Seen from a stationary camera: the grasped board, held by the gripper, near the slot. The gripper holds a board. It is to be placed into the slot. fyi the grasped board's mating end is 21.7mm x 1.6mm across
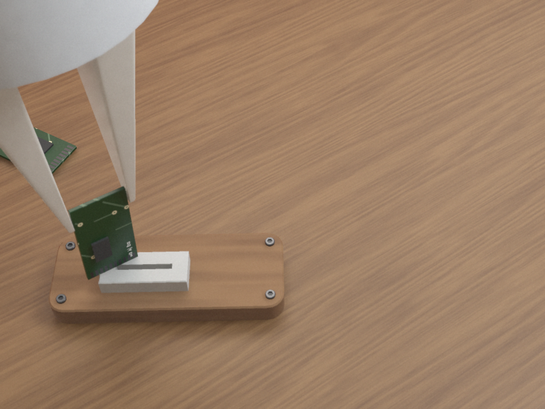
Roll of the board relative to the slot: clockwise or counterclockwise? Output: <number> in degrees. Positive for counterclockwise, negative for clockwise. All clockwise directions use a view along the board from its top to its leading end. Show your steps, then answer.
Across its leading end, its midline runs from [87, 278] to [137, 255]
Matched to the slot, that would run from [85, 266] to [140, 267]
So it's rolled about 32° counterclockwise
Answer: 32

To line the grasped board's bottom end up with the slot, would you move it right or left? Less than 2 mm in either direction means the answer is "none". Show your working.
Leading end at [112, 267], slot at [143, 266]
Gap along the axis ≈ 0.6 mm
Pushed straight in, it lands at [112, 267]
Its miss has a component of 30.1 px left
Scale that way ≈ 2.55 px/mm
Offset = 30.1 / 2.55 = 11.8 mm
Answer: right

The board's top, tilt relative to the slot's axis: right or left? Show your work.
Leading end at [112, 267]
30 mm back along its center line: [102, 221]
If it were straight, that would be at [98, 221]
The difference has a component of 3.6 px right
At about 2.77 px/mm, that's 3.6 / 2.77 = 1.3 mm
Its top leans asin(1.3 / 30) = 2° that way, so its leading end points left
Answer: right

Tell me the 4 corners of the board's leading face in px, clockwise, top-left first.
[86, 277], [136, 253], [138, 256], [88, 280]

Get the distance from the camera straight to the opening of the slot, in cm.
32.9 cm
